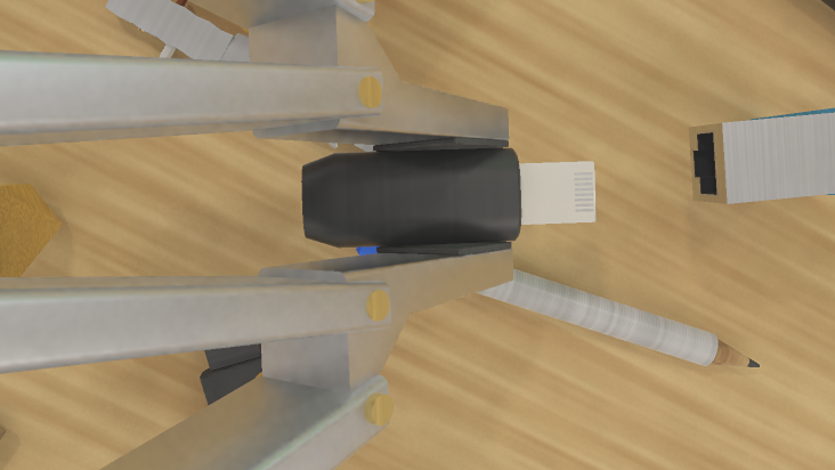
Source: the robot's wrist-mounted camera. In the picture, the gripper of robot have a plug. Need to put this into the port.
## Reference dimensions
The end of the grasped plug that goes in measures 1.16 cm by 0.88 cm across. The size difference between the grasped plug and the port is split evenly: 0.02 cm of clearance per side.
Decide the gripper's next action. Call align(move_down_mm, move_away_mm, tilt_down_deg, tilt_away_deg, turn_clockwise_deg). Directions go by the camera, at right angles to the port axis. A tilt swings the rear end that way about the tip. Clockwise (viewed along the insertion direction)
align(-3.3, -0.1, 3, 0, 2)

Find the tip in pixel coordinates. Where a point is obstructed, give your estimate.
(590, 191)

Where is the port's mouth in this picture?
(707, 163)

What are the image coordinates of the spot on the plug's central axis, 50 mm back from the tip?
(333, 200)

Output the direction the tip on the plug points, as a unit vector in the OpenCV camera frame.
[1.00, -0.04, 0.06]

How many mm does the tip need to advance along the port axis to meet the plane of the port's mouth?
23.6 mm

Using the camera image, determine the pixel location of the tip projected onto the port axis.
(589, 174)

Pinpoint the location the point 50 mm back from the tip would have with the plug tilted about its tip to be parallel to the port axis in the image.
(334, 216)
